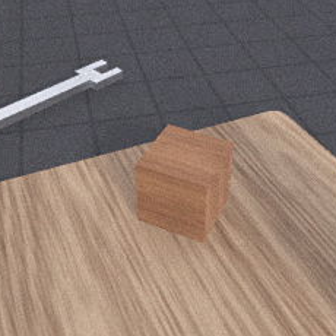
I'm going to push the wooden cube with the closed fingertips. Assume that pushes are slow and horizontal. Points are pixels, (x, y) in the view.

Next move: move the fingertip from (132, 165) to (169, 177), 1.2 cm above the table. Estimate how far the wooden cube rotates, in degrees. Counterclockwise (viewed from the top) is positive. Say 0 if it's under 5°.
-22
